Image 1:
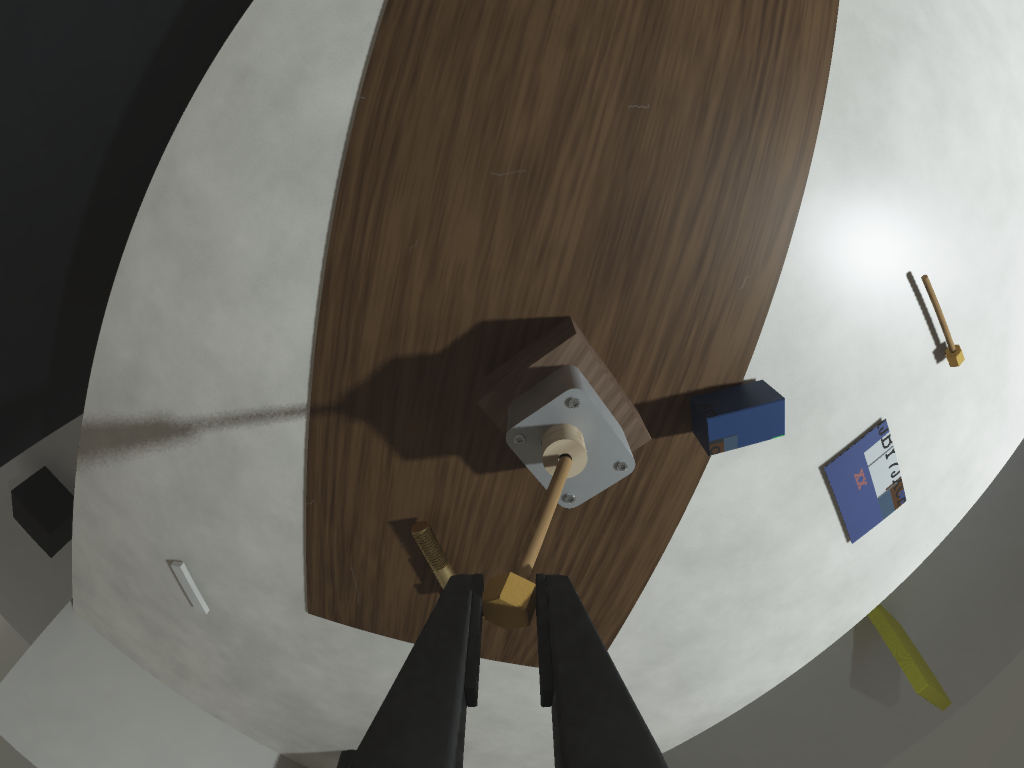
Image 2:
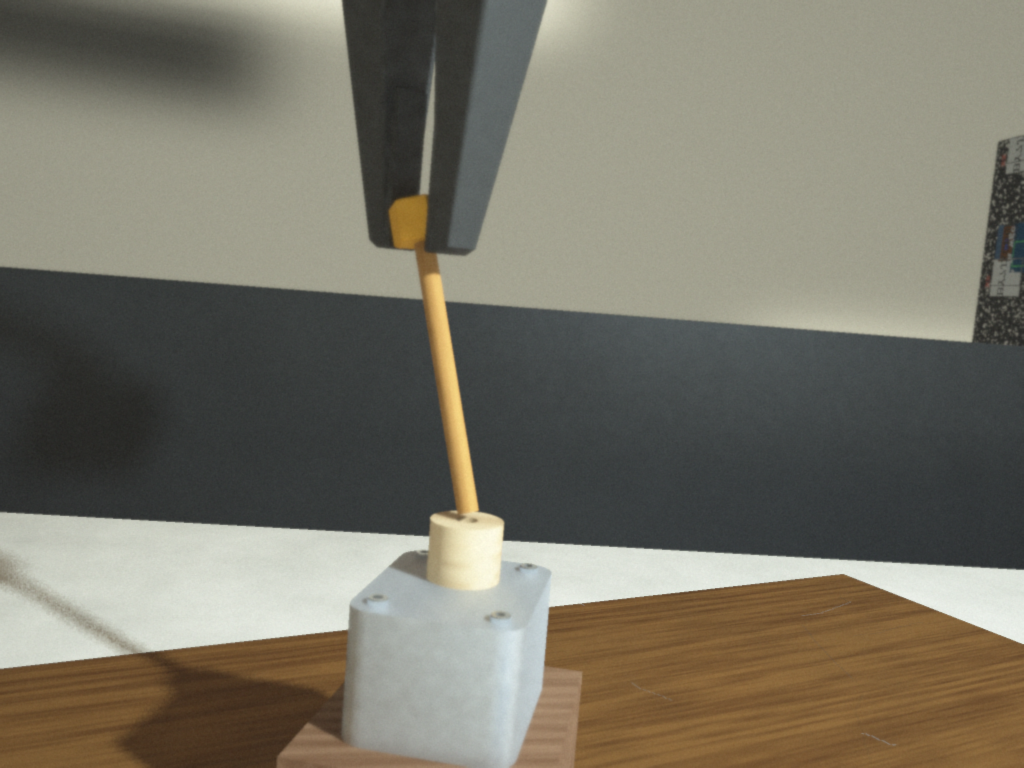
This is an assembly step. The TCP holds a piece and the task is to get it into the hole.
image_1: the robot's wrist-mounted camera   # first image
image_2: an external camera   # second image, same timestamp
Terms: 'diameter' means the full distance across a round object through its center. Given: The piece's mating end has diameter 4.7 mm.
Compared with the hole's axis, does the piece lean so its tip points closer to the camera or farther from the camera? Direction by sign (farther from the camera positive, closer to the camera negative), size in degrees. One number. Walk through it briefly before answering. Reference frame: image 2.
If it were straight, the piece would be seen about 76° from end-on
It's seen about 85° from end-on
Its back end leans 85 - 76 = 9° farther from the camera, so its tip points closer to the camera
=> -9

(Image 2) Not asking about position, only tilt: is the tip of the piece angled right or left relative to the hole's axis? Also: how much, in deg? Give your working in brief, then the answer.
Tip at (468, 512)
50 mm back along its center line: (432, 291)
If it were straight, that would be at (485, 286)
The difference has a component of 53.4 px left
At about 4.54 px/mm, that's 53.4 / 4.54 = 11.8 mm
Its back end leans asin(11.8 / 50) = 14° that way, so its tip points right
=> 14° right

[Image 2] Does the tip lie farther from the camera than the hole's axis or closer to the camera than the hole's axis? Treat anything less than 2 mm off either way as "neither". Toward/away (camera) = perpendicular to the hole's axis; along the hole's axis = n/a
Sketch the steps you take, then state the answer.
Image 2: tip at (468, 512), hole at (467, 520)
Image 1: tip at (565, 461), hole at (565, 459)
Let g be the gap along the axis, d the offset away from image 2's camera, and s the offset to the right in image 2
s ≈ 0.0 mm
In image 2 it looks 1.7 mm out along the axis: 0.97 g + 0.25 d = 1.7
In image 1 it looks 0.9 mm out along the axis: 0.5 g - 0.66 d - 0.56 s = 0.9
Solving: g = 1.8 mm, d = 0.0 mm
=> neither
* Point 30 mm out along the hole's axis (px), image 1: (571, 507)
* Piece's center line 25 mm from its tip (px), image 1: (548, 504)
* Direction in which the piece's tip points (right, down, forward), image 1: [0.30, -0.41, 0.86]
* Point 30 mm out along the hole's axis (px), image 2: (477, 386)
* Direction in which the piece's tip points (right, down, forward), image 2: [0.16, 0.99, -0.04]
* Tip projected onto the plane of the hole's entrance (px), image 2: (467, 520)
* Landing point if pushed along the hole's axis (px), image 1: (565, 459)
